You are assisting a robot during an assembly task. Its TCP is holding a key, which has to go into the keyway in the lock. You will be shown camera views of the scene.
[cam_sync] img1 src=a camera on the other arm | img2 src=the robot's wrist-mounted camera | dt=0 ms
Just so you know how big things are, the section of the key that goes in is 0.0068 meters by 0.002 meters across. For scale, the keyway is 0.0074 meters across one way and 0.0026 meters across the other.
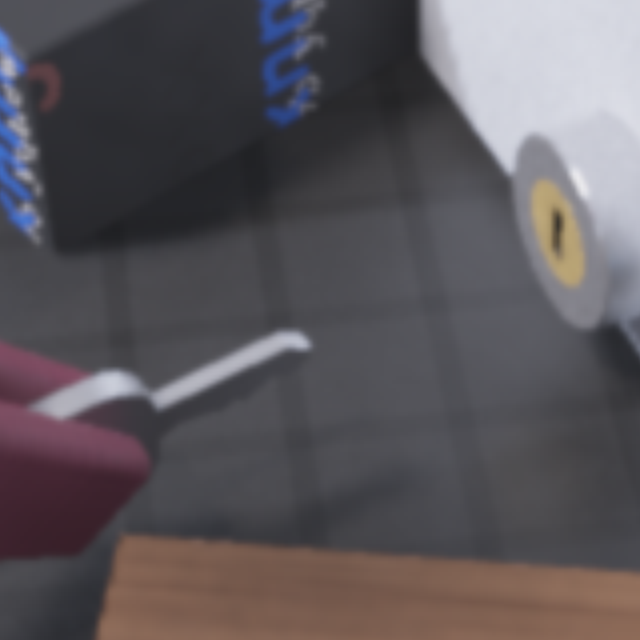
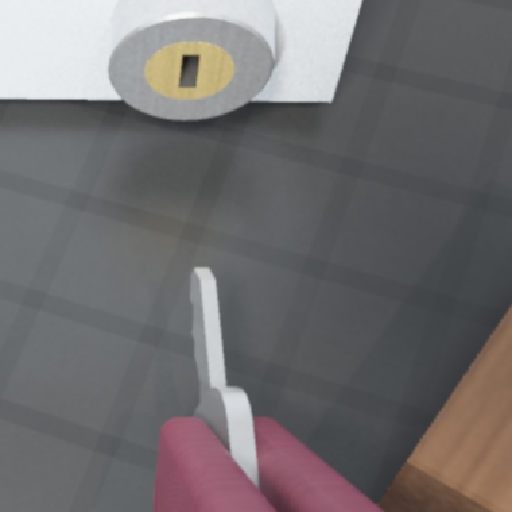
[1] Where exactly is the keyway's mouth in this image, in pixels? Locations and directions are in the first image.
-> [557, 233]

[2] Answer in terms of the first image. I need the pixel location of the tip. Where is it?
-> [306, 346]

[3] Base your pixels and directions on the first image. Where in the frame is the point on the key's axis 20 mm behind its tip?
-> [145, 424]

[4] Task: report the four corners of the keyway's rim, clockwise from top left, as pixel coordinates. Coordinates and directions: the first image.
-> [553, 202], [564, 216], [561, 263], [551, 249]

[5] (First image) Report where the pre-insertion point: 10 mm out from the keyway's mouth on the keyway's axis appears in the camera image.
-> [478, 259]

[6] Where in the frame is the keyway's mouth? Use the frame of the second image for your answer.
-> [189, 71]

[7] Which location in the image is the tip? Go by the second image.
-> [199, 271]

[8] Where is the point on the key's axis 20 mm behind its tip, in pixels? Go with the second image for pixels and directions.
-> [212, 407]

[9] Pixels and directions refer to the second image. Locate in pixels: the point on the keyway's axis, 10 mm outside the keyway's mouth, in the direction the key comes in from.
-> [186, 128]

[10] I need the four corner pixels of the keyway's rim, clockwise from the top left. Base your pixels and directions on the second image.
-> [182, 54], [200, 54], [196, 87], [178, 87]

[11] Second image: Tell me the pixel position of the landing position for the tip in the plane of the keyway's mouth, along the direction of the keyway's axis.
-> [207, 78]

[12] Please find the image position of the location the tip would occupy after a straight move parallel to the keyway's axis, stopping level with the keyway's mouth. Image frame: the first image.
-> [568, 258]

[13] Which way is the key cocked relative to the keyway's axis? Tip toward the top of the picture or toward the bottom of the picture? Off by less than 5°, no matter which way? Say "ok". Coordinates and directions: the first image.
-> up

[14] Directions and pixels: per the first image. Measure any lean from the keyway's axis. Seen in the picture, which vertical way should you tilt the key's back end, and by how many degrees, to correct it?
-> Up, 7°

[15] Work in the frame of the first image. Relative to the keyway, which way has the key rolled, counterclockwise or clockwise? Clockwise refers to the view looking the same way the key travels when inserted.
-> clockwise

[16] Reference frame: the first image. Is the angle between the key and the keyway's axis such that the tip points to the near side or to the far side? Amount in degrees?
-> far side, 3°

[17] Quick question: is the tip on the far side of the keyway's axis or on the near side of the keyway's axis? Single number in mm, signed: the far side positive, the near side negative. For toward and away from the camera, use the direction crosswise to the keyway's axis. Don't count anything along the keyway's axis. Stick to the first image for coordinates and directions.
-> -1

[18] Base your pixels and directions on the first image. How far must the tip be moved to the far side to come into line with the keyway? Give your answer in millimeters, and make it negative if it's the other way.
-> +1

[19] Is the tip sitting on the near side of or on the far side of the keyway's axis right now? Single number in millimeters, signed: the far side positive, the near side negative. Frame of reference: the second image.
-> +2
